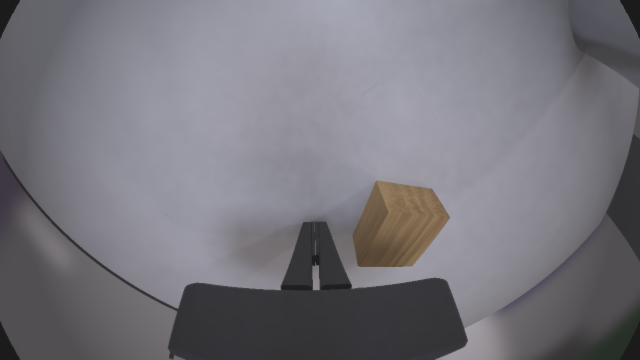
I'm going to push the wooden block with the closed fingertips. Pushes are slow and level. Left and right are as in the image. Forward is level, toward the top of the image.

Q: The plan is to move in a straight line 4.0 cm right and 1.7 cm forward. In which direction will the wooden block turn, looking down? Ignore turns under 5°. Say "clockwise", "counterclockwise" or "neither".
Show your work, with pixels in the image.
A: The push goes from (314, 226) to (381, 204).
In the image, it goes mostly right.
The center of mass is at (397, 228). Projected to the push's height, it's at (393, 219).
The push's line passes above the center of mass.
Pushing right, above the center of mass, turns it clockwise.
Answer: clockwise

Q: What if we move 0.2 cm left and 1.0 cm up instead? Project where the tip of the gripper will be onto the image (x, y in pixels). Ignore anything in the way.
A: (311, 239)
